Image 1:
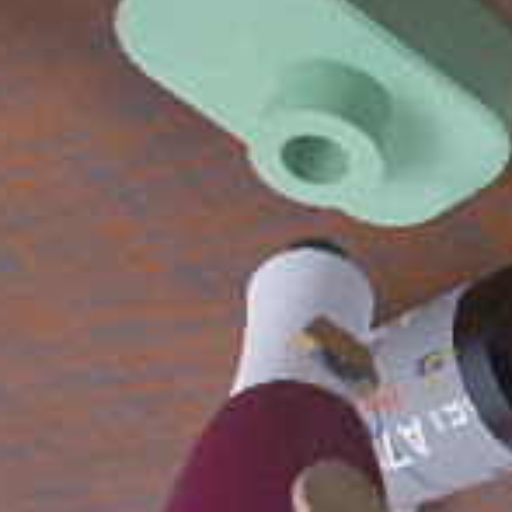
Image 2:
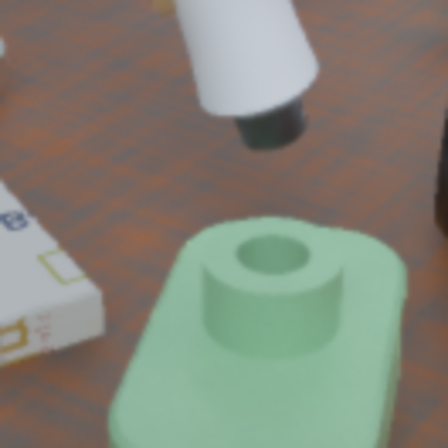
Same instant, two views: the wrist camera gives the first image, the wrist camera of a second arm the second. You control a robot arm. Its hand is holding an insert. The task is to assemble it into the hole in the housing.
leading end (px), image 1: (315, 265)
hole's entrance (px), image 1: (315, 160)
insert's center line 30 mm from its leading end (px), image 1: (289, 448)
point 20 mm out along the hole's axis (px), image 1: (278, 286)
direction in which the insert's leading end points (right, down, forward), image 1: [0.05, -0.39, 0.92]
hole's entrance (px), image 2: (273, 254)
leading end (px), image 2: (275, 133)
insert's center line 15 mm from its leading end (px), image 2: (238, 24)
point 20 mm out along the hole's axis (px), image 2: (276, 109)
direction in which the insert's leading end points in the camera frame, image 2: [0.29, 0.80, 0.52]
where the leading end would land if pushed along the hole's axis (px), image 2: (272, 238)
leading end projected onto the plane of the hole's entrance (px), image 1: (340, 173)
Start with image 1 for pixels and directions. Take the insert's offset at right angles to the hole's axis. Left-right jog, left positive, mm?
4 mm
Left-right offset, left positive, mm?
-4 mm
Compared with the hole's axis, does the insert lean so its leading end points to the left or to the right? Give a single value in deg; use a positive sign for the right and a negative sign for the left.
-4
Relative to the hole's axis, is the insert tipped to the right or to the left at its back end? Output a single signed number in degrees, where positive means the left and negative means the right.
-4
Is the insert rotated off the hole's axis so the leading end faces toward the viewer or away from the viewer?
away
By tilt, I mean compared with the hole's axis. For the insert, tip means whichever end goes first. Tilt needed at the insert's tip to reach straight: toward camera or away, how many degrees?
Toward, 17°
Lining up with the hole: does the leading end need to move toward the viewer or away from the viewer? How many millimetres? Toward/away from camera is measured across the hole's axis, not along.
toward, 1 mm
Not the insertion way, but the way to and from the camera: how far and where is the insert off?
1 mm too far from the camera
